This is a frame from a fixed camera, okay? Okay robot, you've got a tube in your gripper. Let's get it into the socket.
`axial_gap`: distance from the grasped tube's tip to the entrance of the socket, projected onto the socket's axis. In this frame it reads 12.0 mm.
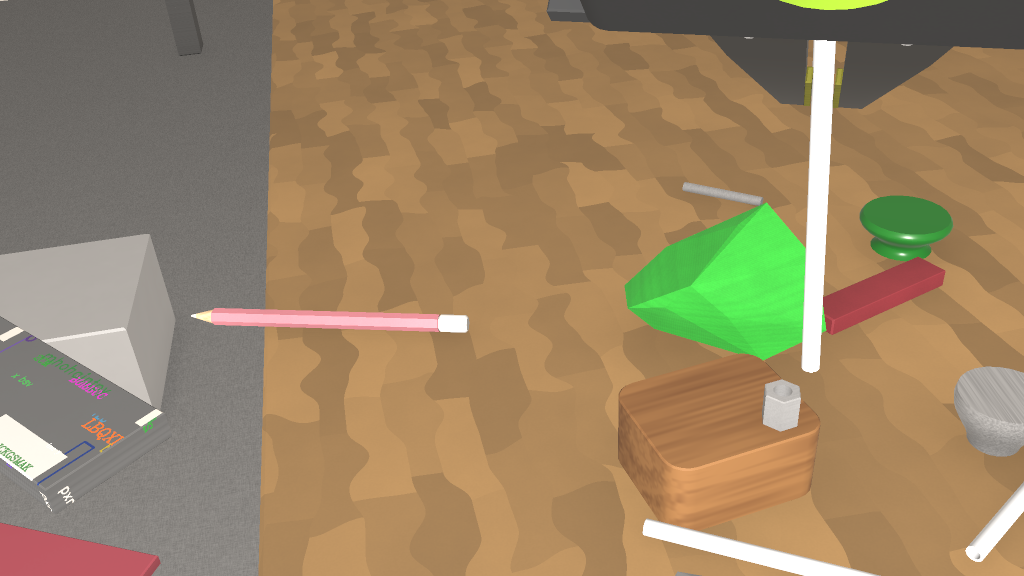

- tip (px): (810, 367)
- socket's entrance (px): (782, 390)
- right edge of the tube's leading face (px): (819, 367)
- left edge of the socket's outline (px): (773, 389)
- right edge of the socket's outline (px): (792, 392)
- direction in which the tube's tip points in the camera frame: [0.13, 0.85, 0.52]
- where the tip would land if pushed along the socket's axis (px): (806, 394)

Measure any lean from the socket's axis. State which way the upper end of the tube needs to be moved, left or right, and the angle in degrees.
Right, 4.2 degrees

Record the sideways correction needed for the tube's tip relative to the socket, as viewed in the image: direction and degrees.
Left, 4.2°

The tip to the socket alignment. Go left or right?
left

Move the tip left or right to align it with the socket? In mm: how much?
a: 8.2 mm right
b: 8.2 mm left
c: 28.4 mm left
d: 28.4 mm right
b
